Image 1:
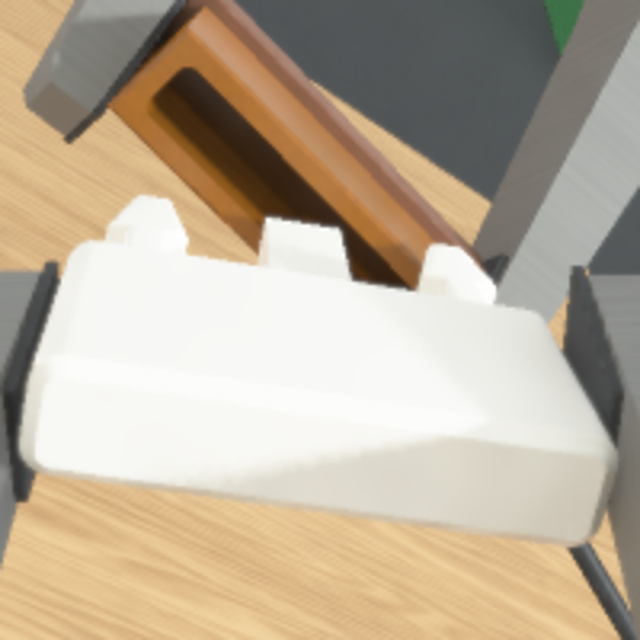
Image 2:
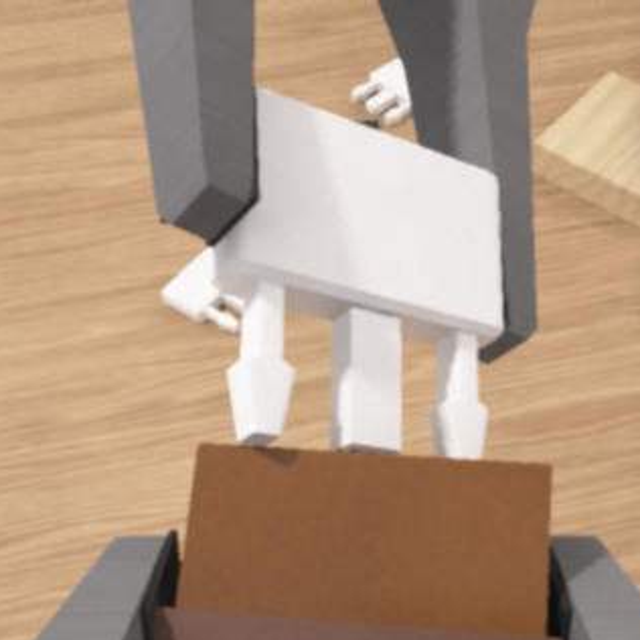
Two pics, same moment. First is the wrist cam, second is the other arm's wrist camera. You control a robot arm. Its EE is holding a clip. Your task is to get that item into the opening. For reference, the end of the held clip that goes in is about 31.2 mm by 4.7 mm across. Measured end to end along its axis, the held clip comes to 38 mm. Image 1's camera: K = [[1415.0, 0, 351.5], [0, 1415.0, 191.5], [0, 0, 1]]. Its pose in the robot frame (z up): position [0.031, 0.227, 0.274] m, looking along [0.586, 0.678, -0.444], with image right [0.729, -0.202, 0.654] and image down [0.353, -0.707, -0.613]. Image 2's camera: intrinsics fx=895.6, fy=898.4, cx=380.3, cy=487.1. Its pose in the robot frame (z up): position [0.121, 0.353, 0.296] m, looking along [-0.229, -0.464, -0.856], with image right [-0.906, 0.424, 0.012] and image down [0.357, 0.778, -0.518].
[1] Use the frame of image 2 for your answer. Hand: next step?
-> Tilt the clip's tail end 5 degrees right, pivoting on its leading end. Roll it 35 degrees clockwise, as seen from its tail end. Shift the clip 1.2 mm right and 1.7 mm towards the camera. Then slide it straight in.
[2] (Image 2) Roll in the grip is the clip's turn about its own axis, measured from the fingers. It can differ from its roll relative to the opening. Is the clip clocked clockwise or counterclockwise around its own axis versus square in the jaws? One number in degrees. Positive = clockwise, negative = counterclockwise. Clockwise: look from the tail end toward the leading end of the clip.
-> 10
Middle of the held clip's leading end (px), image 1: (297, 247)
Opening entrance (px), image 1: (299, 220)
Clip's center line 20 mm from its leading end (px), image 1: (309, 340)
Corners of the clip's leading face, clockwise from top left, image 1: (135, 193), (464, 248), (452, 299), (126, 246)
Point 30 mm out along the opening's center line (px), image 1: (293, 336)
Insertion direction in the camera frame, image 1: [-0.02, -0.23, 0.97]
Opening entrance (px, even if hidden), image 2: (375, 464)
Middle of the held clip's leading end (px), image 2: (365, 456)
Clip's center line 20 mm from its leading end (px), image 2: (365, 286)
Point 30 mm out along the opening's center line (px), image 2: (398, 210)
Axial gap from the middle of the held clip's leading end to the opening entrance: 1.2 mm
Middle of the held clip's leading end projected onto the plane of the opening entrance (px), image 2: (364, 467)
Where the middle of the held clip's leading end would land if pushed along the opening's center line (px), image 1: (297, 244)
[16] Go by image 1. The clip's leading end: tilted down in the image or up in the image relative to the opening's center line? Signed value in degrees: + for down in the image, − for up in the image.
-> -4
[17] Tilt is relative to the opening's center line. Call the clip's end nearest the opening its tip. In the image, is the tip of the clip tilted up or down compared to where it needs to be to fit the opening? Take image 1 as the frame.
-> up
